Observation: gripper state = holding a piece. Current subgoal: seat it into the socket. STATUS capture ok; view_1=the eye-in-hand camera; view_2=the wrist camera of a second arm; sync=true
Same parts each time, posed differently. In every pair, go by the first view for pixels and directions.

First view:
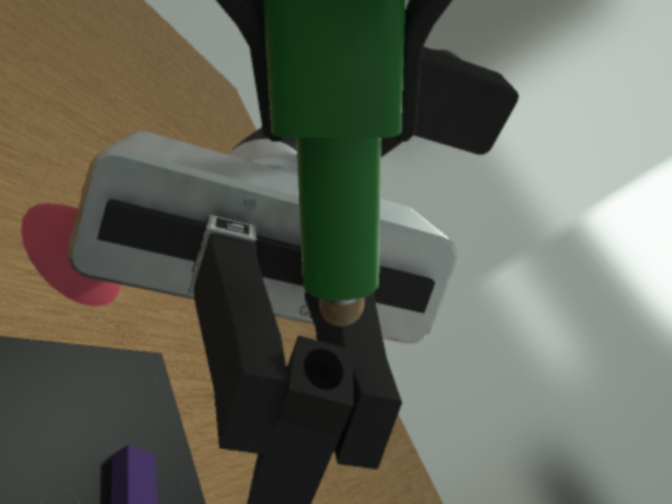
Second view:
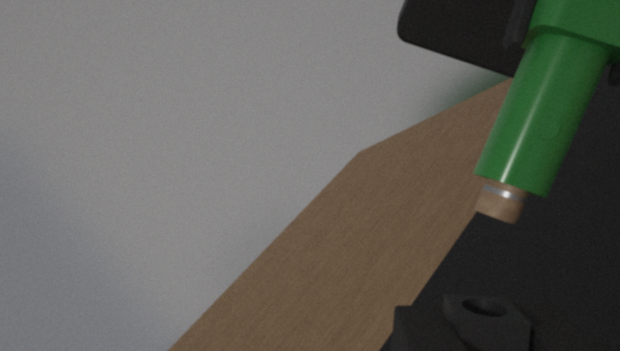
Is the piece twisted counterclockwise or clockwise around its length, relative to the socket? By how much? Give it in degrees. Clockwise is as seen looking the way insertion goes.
0°
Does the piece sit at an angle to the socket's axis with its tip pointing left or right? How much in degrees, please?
18° right
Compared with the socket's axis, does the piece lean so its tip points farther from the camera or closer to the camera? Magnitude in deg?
5° farther
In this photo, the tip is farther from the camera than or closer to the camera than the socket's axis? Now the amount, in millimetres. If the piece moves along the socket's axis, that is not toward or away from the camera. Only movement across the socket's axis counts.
5 mm closer
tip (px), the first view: (342, 307)
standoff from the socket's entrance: 19 mm

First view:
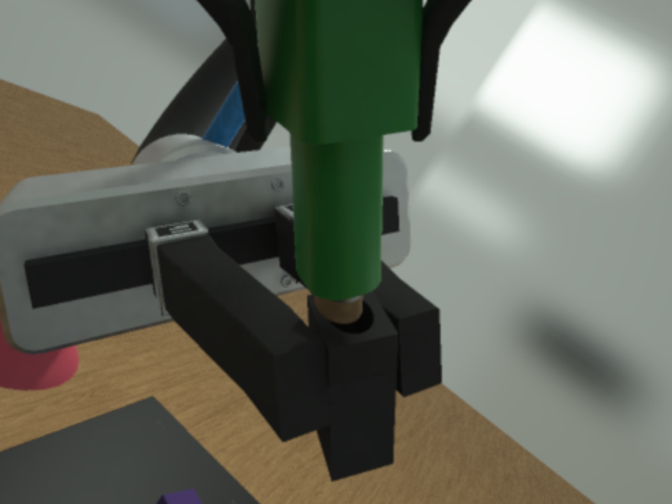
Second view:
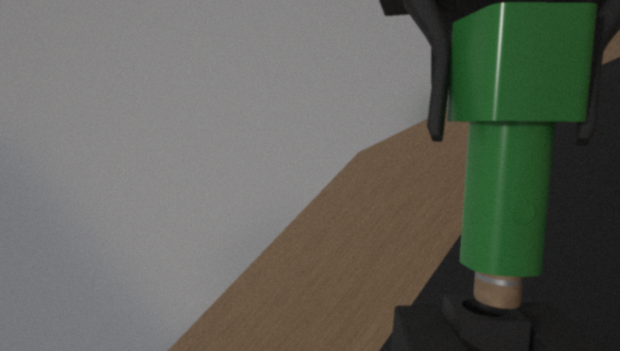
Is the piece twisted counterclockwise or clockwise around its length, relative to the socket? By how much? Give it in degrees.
8° counterclockwise
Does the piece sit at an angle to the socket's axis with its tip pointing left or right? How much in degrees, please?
0°
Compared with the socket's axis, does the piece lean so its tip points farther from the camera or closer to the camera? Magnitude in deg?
1° farther
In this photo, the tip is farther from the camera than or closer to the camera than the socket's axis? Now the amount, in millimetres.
0 mm
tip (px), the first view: (338, 305)
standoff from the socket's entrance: 2 mm
